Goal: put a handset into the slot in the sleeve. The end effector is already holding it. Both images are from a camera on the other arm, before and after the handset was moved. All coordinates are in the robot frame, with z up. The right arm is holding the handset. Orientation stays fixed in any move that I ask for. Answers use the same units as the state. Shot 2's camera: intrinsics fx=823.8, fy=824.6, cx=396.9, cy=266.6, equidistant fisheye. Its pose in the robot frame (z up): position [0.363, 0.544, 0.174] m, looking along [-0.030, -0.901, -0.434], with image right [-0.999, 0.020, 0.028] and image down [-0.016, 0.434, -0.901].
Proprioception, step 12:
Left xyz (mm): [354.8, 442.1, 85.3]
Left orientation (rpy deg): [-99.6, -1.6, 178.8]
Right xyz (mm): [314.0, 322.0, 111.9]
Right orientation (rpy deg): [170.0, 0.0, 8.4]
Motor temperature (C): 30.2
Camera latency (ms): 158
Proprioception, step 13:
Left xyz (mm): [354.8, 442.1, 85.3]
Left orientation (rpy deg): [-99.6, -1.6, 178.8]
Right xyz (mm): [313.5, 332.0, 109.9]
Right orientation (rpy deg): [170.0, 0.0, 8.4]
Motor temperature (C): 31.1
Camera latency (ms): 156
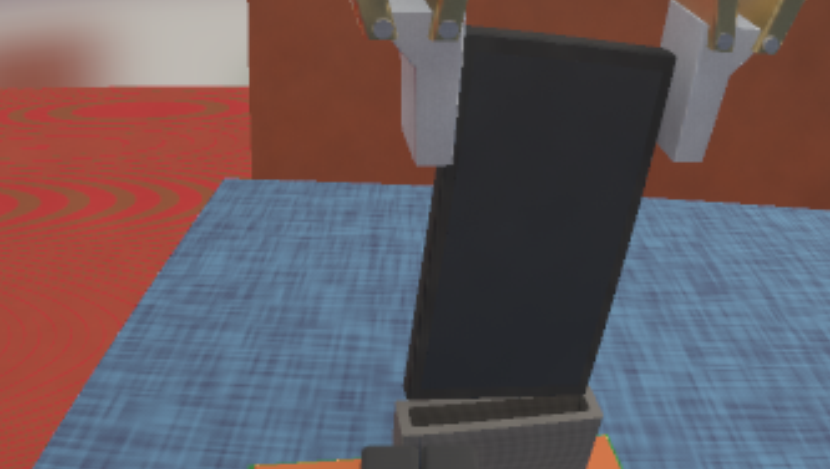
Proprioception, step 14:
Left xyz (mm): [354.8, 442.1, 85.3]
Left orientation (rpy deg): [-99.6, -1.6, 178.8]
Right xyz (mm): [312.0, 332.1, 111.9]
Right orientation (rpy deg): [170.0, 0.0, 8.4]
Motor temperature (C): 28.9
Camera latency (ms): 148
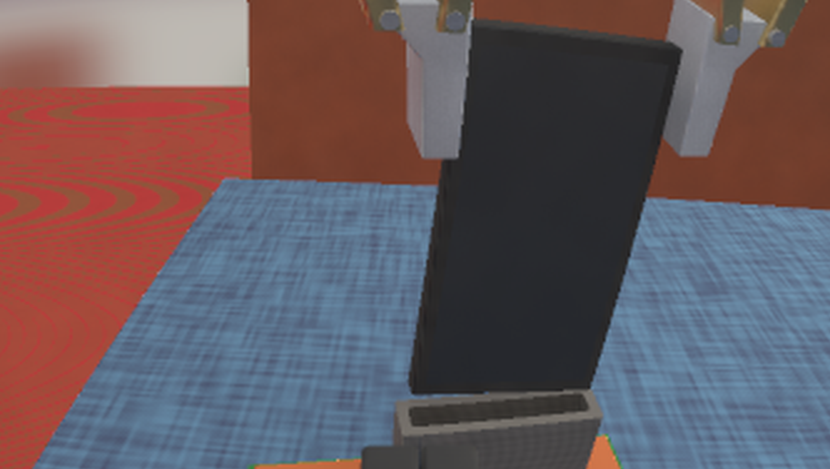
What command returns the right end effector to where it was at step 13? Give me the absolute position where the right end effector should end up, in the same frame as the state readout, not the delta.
[313.5, 332.0, 109.9]
